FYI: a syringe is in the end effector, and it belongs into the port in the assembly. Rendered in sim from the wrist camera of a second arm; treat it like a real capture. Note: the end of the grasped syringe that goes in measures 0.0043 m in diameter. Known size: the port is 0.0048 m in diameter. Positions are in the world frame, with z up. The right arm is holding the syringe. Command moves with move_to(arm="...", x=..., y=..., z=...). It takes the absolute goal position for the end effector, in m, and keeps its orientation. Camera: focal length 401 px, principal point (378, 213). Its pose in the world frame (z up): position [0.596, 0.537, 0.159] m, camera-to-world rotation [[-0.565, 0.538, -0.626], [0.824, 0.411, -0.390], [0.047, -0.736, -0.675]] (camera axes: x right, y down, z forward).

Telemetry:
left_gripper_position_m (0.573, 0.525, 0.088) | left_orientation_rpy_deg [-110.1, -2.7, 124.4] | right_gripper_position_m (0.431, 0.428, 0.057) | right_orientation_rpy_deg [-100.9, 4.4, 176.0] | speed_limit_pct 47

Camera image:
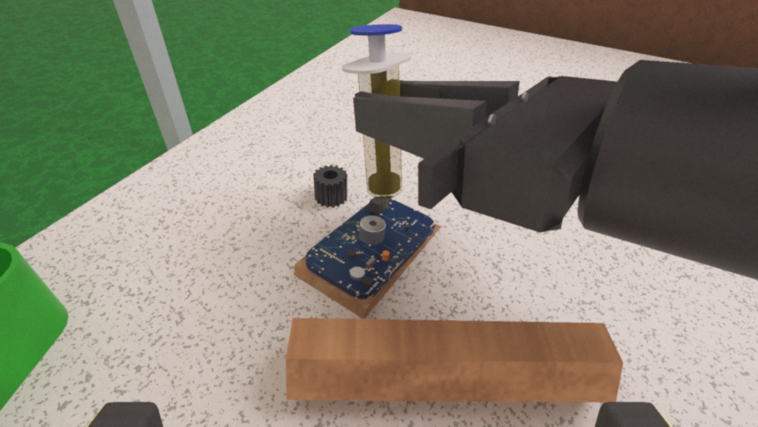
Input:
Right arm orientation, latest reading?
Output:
[-100.9, 4.4, 176.0]
